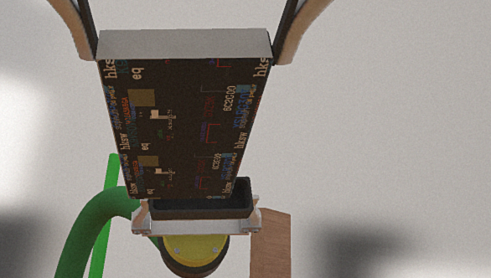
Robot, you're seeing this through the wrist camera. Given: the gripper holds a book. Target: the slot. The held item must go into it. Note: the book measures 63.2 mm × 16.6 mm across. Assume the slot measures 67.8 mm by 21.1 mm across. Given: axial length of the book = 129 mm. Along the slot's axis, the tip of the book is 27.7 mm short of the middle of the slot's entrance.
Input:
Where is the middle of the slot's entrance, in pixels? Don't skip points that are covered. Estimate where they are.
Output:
[200, 194]
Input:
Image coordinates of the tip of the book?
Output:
[179, 186]
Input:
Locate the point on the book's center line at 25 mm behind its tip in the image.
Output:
[179, 169]
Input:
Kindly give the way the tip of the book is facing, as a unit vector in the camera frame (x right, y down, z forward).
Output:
[0.01, 0.59, 0.81]
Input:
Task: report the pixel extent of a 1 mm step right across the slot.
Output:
1.4
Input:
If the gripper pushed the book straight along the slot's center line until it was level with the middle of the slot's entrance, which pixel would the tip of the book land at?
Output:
[179, 199]
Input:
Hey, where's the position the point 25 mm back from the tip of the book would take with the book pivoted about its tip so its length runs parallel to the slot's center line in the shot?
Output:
[179, 172]
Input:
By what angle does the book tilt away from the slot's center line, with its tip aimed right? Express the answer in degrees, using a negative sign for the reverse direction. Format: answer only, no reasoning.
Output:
-0.1
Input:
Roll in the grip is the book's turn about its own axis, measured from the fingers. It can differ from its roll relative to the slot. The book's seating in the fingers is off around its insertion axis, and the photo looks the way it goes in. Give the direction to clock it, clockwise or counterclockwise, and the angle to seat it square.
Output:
clockwise, 3.0°
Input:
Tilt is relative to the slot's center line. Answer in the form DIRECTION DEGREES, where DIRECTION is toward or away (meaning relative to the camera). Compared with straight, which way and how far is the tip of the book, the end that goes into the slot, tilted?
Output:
toward 5.1
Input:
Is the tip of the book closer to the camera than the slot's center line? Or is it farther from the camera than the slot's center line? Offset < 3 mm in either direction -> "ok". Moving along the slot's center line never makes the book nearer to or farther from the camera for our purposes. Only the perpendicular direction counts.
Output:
Closer
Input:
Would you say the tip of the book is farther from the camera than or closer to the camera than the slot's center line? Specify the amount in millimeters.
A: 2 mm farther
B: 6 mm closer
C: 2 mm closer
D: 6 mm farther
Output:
B
